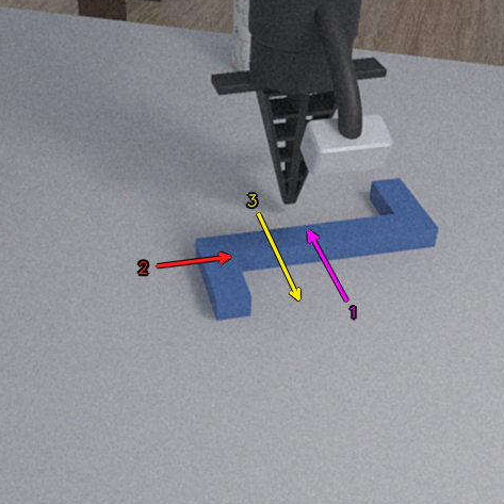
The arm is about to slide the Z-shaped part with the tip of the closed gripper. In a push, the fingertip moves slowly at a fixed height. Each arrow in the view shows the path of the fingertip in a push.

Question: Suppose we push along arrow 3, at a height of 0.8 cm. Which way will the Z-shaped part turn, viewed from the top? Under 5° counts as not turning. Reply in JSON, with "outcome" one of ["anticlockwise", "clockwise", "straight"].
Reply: {"outcome": "anticlockwise"}
